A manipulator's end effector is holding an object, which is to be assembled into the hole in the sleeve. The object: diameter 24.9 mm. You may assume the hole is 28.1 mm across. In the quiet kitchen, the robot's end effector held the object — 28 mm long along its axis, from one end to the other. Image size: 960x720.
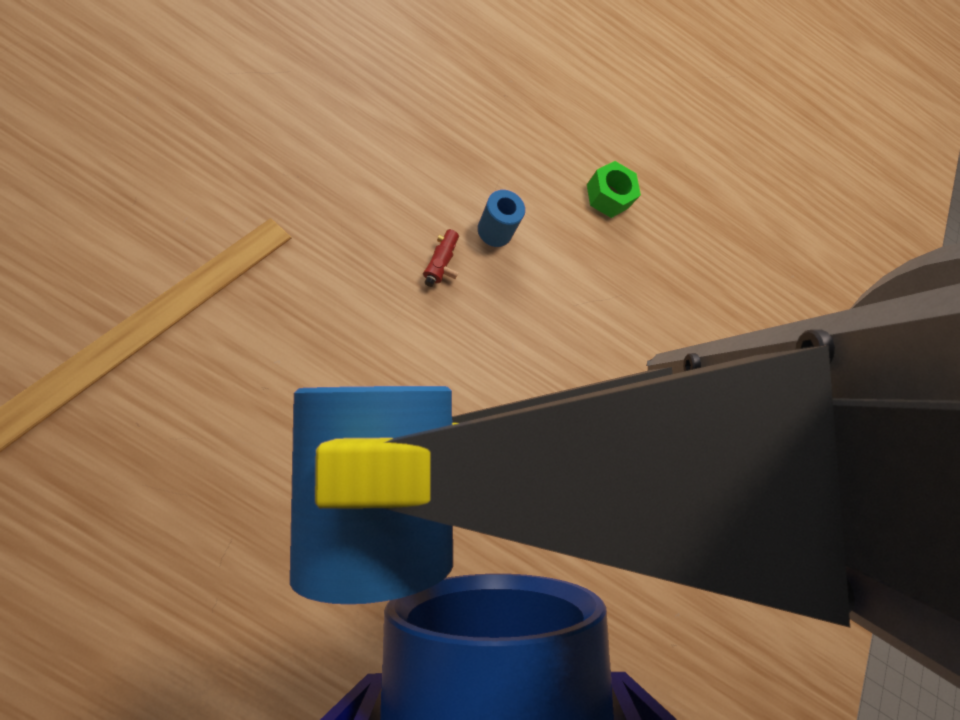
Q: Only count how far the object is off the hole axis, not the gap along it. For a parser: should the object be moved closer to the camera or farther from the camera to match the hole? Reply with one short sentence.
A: It should be moved farther from the camera.
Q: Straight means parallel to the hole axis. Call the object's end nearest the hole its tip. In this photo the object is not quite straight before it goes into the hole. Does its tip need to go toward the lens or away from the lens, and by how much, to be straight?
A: Toward the lens, 8°
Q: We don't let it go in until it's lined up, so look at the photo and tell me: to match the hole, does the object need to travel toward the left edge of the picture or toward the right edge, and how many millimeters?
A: Toward the right edge, 19 mm
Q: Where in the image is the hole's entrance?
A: (494, 599)
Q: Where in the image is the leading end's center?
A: (375, 567)
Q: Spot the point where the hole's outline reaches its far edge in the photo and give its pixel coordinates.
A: (485, 577)
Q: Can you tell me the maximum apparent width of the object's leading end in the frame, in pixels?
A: 165
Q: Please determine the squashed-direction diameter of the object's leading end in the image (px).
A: 60
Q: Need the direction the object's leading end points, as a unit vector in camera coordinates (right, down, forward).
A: [0.01, 1.00, -0.08]
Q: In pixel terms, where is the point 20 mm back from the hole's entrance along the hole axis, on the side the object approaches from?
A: (493, 472)
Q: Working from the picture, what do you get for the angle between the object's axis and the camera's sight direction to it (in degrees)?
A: 70
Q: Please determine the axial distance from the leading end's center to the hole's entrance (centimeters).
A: 0.6
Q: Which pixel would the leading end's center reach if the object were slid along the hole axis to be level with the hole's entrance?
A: (373, 607)
